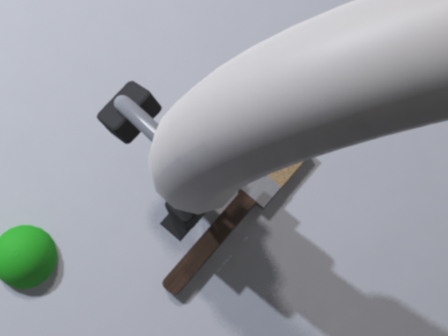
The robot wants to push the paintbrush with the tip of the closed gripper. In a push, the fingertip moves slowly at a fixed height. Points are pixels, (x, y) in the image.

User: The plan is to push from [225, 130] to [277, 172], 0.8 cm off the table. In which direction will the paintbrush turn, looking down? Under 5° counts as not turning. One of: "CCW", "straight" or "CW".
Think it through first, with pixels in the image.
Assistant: In the image, it goes mostly right.
The center of mass is at [243, 203].
The push's line passes above the center of mass.
Pushing right, above the center of mass, turns it clockwise.
Answer: CW
